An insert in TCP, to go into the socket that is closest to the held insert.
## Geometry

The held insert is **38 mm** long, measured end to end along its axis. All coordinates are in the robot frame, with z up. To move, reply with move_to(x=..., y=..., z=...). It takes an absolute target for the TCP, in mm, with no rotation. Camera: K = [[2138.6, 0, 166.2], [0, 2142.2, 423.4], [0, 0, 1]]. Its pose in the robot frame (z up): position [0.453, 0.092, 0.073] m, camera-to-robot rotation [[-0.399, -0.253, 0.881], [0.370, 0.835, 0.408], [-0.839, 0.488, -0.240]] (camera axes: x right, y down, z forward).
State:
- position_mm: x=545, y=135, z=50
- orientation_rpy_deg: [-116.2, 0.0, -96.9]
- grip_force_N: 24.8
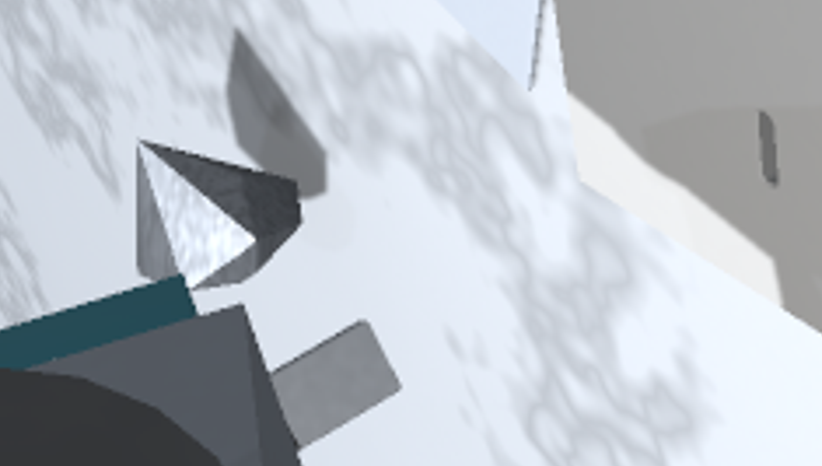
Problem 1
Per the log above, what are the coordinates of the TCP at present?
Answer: x=545, y=135, z=50
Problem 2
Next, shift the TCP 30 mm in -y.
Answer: move_to(x=545, y=105, z=50)
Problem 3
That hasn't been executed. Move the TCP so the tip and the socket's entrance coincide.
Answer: move_to(x=545, y=136, z=26)
